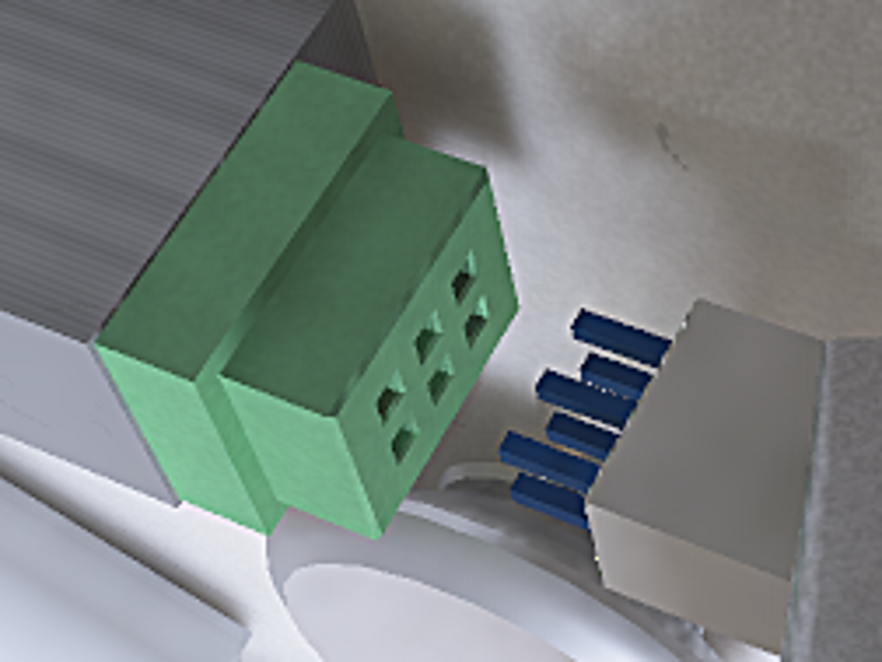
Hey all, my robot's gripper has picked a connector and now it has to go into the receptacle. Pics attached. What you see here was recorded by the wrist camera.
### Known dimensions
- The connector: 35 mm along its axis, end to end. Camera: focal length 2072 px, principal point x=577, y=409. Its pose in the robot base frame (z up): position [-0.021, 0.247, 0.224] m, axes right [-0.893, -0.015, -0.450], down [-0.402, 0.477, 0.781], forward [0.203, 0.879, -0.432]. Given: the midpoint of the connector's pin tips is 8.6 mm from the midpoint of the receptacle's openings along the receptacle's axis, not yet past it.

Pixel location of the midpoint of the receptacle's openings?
x=434, y=358
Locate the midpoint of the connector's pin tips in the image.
x=546, y=404
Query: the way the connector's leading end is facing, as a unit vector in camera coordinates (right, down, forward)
[-0.89, -0.33, 0.33]
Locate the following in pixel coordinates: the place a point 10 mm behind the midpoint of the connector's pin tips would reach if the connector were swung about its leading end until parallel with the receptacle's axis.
x=684, y=456
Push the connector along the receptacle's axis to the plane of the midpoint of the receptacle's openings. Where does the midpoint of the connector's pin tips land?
x=433, y=362
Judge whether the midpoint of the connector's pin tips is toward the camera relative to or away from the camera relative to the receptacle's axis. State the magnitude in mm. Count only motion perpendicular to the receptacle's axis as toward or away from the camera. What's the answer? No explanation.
0 mm
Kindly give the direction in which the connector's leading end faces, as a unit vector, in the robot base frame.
[0.99, 0.14, 0.00]
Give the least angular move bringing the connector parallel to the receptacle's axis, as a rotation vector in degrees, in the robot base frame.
[0, 0, 0]
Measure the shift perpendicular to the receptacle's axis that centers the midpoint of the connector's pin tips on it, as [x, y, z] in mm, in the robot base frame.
[0.0, 0.0, -0.3]
